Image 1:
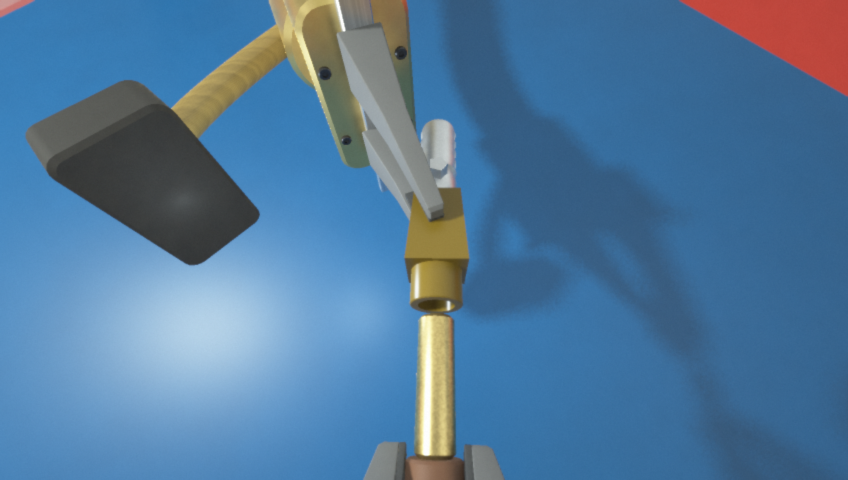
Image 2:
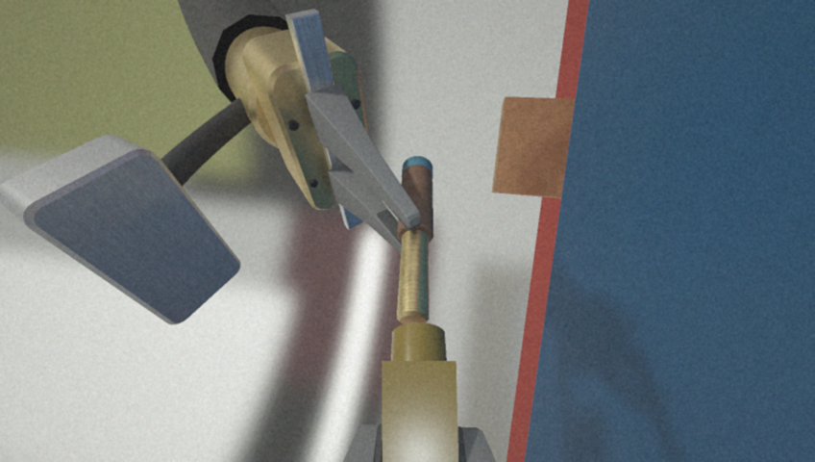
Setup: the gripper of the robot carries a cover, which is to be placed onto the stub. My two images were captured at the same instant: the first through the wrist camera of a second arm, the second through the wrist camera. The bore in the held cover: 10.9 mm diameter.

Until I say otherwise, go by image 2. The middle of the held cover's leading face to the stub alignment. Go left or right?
Left

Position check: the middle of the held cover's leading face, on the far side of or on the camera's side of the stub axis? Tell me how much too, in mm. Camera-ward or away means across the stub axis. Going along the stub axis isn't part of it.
0.2 mm to the camera's side

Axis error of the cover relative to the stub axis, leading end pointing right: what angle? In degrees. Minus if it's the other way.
-2

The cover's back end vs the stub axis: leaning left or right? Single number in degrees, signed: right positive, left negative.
2

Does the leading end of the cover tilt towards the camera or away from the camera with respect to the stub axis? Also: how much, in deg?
0°

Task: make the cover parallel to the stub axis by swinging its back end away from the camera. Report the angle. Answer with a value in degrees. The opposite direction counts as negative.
0
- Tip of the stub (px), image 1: (436, 316)
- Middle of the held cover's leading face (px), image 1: (436, 305)
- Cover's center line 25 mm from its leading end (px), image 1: (437, 233)
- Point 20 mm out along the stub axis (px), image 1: (437, 253)
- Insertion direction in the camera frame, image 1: [-0.03, 0.88, -0.47]
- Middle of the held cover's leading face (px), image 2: (418, 332)
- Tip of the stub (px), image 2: (412, 321)
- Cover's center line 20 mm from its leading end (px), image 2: (419, 409)
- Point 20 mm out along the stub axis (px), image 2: (410, 392)
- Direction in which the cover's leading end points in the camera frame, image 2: [0.01, -0.77, 0.64]
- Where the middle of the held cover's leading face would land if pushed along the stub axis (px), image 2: (418, 321)
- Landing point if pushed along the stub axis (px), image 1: (436, 318)
